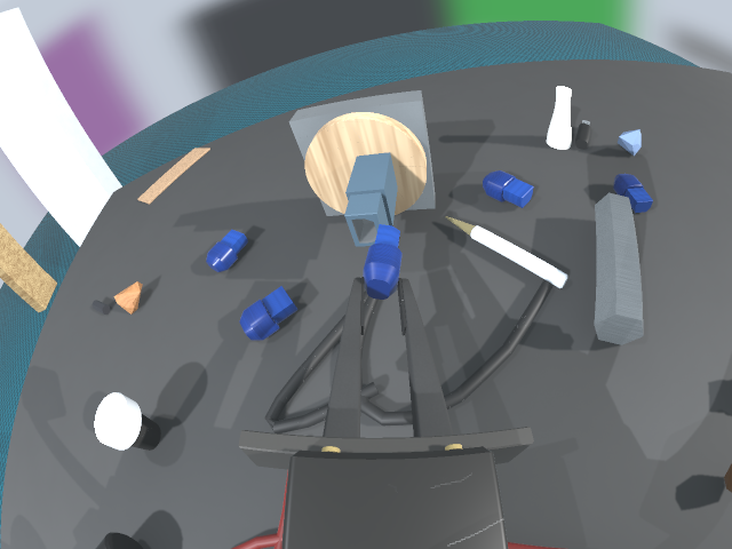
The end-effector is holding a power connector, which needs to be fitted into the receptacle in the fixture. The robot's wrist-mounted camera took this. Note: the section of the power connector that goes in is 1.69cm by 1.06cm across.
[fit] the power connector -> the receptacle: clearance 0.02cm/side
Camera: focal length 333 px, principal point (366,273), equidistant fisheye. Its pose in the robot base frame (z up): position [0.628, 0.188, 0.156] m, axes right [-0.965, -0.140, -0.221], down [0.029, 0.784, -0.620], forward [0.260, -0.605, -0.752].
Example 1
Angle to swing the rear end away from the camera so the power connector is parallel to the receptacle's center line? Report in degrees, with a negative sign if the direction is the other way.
3
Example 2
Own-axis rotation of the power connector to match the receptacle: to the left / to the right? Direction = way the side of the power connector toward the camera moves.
Left
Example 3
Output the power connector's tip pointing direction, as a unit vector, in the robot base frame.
[-0.03, -1.00, -0.07]
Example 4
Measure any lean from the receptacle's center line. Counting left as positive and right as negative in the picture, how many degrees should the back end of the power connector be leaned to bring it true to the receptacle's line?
-3°
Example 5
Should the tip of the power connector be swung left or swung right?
It should be swung left.
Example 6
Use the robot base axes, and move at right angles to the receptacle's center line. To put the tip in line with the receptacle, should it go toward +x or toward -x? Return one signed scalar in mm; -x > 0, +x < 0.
-11.7
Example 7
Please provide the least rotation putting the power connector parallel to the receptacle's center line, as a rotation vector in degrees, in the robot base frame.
[-4, 0, 2]
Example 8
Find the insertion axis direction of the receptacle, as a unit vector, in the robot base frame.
[0.00, -1.00, 0.00]
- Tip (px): (388,237)
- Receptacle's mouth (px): (365,231)
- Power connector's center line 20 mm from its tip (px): (383,266)
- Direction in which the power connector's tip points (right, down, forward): [0.18, -0.74, 0.65]
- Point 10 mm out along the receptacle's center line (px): (362,245)
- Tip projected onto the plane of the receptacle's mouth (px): (389,234)
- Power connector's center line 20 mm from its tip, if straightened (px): (384,268)
